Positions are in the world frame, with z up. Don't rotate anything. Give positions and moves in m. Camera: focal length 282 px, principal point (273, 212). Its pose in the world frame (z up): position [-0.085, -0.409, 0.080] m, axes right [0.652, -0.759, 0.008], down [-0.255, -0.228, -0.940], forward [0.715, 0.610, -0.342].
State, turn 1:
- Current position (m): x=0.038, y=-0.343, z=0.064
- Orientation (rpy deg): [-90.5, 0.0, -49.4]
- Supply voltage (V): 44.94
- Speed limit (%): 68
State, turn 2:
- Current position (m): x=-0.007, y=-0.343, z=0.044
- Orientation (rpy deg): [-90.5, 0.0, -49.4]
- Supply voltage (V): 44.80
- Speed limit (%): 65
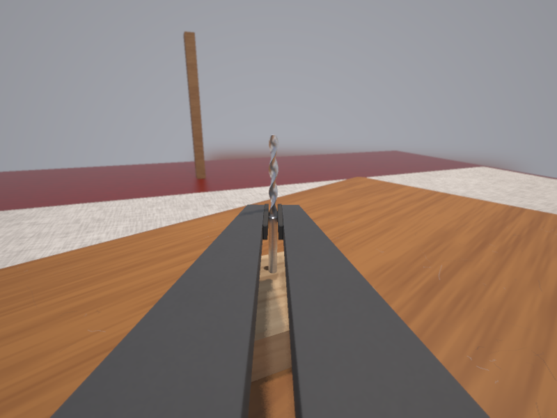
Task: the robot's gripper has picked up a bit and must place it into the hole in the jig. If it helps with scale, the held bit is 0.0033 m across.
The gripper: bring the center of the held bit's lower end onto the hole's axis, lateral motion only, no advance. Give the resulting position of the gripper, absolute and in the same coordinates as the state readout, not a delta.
x=-0.002, y=-0.336, z=0.044
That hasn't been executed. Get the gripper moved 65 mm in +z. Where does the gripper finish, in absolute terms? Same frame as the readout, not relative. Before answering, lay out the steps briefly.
Now at x=-0.007, y=-0.343, z=0.044
Move by x=0.000, y=0.000, z=0.065
x: -0.007 + 0.000 = -0.007
y: -0.343 + 0.000 = -0.343
z: 0.044 + 0.065 = 0.109
Answer: x=-0.007, y=-0.343, z=0.109
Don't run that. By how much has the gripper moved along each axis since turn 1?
x=-0.045, y=0.000, z=-0.020
